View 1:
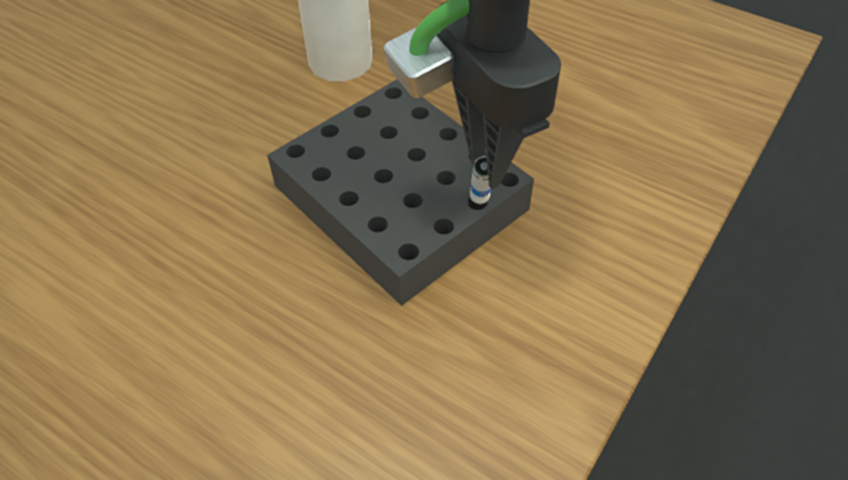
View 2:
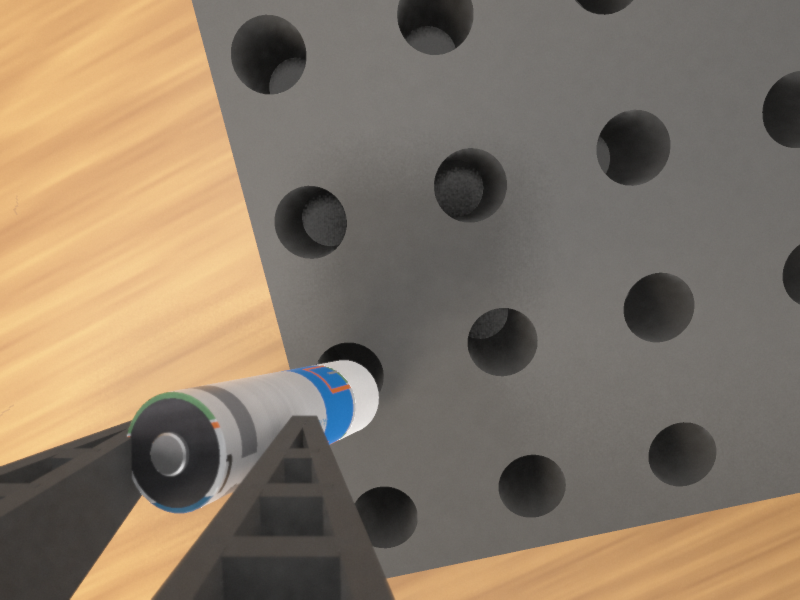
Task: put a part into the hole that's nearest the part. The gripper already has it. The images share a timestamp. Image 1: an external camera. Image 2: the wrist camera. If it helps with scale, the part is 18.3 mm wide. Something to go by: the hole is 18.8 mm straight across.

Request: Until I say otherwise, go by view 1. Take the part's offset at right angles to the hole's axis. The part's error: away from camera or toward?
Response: Away from the camera.
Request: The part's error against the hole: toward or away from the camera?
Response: Away
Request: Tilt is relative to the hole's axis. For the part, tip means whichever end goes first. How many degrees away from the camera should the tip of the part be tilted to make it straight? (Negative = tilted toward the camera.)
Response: -21°
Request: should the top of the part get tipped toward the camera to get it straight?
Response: no
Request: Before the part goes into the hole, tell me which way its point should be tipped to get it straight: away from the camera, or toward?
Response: Toward
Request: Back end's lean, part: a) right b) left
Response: a
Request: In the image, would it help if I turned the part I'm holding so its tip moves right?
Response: Yes
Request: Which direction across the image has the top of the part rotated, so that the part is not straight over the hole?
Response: Right
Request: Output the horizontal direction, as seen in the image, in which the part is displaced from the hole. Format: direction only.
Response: right
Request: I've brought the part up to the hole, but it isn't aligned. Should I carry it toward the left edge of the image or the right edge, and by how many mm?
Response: The left edge, 1.8 mm
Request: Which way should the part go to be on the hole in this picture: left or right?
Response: left
